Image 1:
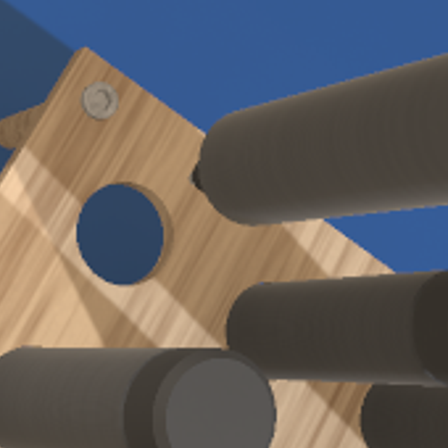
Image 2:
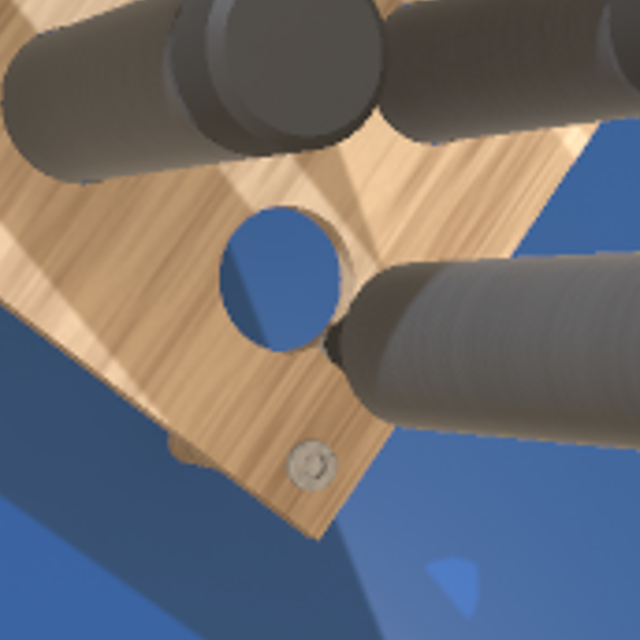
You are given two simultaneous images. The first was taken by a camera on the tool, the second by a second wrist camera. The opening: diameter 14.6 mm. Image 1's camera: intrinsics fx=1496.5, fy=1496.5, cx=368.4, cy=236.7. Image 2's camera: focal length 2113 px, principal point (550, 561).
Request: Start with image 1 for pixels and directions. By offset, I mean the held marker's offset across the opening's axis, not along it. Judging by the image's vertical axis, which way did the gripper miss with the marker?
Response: Up
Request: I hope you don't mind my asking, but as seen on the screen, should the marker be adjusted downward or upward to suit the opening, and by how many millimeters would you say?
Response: Downward, 5.6 mm
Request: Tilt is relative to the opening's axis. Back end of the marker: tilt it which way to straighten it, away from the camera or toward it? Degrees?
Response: Away from the camera, 3°
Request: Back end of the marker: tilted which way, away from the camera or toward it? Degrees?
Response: Toward the camera, 3°
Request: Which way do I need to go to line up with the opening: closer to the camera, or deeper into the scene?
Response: Closer to the camera.
